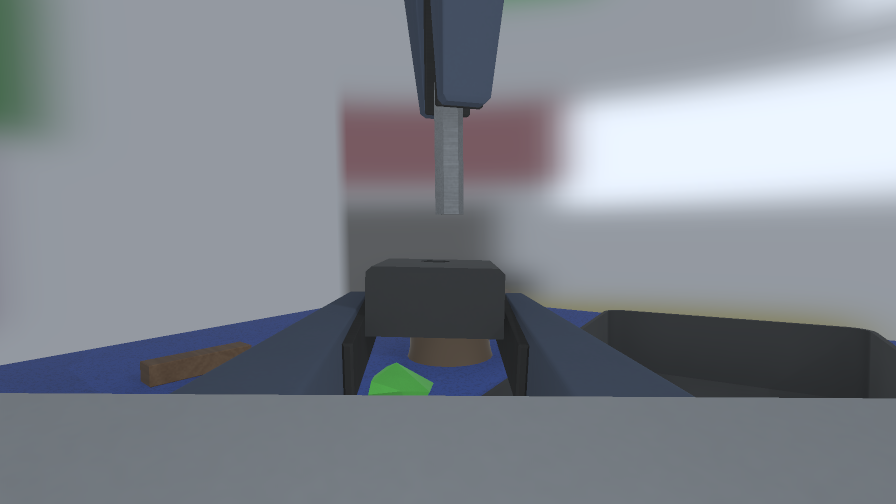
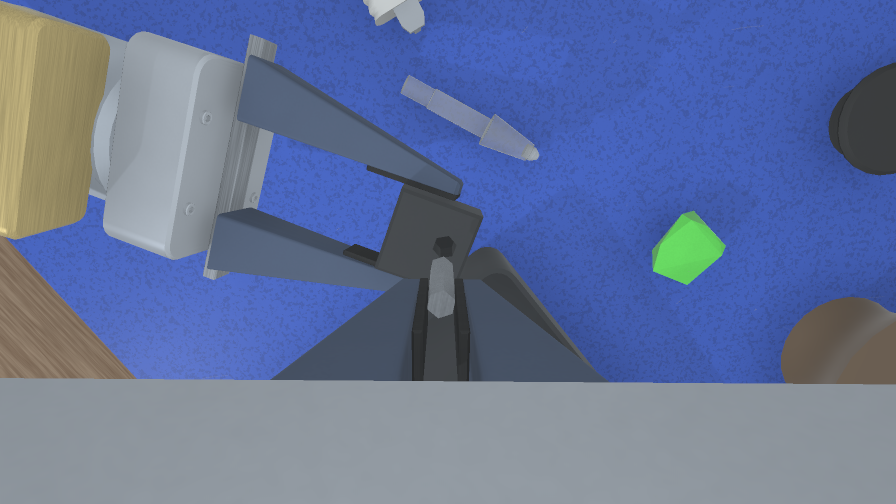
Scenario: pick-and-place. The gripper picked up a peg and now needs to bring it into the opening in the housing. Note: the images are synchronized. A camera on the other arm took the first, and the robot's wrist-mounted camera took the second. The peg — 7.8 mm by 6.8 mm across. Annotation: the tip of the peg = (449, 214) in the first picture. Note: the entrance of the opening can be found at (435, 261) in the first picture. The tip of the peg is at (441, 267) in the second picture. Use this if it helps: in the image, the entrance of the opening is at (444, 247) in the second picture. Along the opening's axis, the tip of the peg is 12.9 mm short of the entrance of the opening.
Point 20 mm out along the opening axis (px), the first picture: (436, 187)
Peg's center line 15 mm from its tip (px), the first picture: (449, 158)
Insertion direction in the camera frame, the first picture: [-0.02, 1.00, 0.05]
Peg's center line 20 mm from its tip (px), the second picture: (441, 286)
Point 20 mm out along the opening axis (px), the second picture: (444, 263)
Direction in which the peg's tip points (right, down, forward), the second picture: [-0.01, -0.24, 0.97]
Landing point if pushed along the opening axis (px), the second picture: (441, 256)
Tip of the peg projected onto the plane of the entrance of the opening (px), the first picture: (448, 261)

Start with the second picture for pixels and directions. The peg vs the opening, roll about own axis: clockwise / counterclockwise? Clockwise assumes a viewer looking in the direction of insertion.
Counterclockwise

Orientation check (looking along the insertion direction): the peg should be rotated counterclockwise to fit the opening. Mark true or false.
False

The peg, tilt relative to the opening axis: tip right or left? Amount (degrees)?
0.2° left

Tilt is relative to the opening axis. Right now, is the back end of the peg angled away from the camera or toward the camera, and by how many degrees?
Toward the camera, 1.8 degrees

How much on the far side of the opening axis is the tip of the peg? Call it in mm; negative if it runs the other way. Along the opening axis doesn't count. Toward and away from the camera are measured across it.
+4

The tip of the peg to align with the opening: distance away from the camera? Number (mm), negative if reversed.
-4

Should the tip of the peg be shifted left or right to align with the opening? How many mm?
1 mm right

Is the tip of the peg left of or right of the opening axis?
Left
